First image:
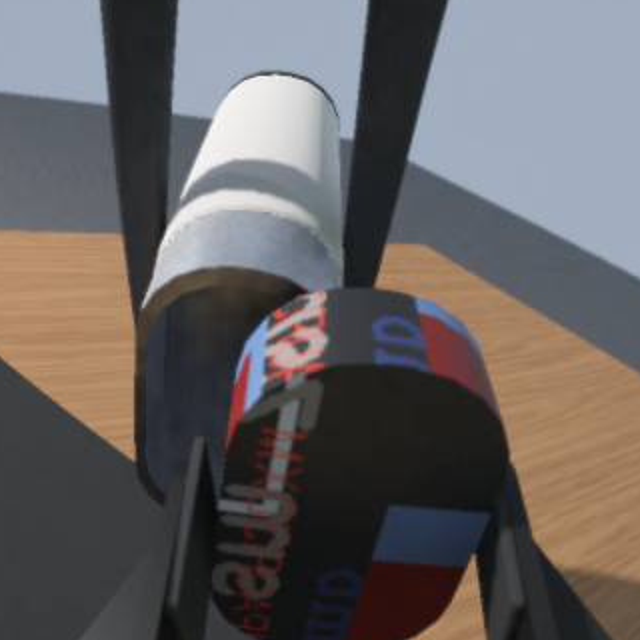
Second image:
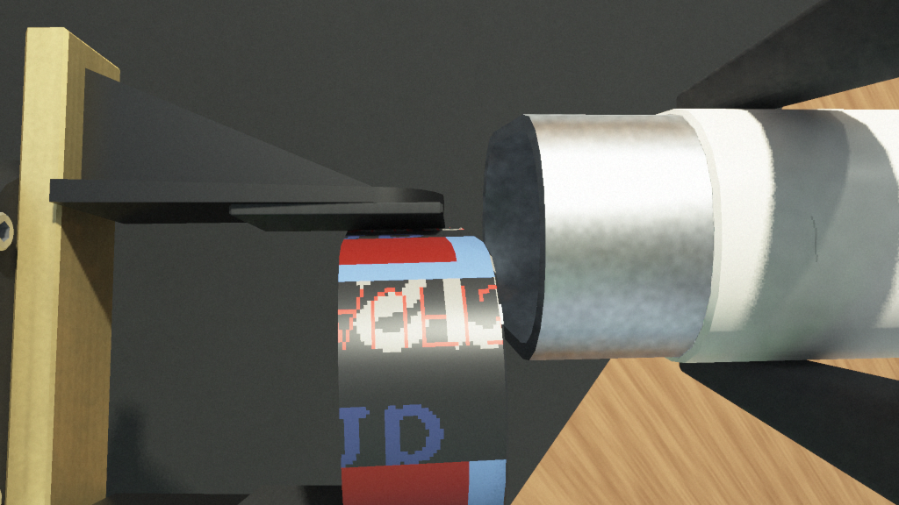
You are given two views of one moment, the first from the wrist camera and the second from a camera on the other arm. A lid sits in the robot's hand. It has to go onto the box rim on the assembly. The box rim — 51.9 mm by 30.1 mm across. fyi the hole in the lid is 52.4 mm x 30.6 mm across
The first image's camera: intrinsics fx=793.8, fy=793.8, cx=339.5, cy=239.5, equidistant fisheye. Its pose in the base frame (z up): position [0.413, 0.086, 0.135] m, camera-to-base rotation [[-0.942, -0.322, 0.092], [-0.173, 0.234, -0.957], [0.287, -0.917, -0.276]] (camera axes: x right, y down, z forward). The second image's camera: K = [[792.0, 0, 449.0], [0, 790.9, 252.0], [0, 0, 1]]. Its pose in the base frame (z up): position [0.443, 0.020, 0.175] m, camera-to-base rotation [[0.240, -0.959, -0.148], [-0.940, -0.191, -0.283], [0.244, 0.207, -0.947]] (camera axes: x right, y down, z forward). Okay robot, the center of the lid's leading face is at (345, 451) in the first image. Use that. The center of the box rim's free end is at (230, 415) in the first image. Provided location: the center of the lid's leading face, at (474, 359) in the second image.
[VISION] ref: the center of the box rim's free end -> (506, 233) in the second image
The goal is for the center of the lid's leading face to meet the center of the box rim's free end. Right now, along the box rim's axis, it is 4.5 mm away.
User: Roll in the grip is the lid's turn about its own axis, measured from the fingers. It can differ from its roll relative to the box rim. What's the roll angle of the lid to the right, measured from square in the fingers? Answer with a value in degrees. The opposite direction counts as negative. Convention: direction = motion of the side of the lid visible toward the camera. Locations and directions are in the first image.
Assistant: 11
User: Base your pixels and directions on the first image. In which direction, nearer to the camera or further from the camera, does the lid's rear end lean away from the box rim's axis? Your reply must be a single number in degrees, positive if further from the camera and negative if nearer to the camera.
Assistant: 0
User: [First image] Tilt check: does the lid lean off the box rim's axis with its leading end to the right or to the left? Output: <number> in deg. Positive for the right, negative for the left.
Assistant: -1
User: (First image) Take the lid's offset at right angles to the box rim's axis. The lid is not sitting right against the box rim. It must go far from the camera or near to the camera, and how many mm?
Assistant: Near to the camera, by 1.9 mm.
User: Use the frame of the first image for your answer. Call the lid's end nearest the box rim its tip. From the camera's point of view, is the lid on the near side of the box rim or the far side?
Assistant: The far side.
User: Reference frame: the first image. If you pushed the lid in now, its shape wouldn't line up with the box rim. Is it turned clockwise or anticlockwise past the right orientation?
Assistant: It's turned clockwise past it.
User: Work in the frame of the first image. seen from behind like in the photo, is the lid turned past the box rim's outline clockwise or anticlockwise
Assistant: clockwise
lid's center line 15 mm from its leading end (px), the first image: (349, 523)
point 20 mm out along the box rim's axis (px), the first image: (216, 508)
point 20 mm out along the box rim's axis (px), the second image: (361, 235)
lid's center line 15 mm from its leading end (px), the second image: (367, 364)
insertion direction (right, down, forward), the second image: [1.00, -0.01, 0.09]
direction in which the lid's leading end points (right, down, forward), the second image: [1.00, -0.03, 0.09]
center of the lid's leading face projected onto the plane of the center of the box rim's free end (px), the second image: (506, 359)
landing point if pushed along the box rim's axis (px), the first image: (344, 432)
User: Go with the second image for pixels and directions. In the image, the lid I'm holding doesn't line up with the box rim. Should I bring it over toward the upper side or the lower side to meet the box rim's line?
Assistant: upper
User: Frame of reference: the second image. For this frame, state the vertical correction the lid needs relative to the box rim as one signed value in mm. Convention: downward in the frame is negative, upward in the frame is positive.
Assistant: +17.5 mm
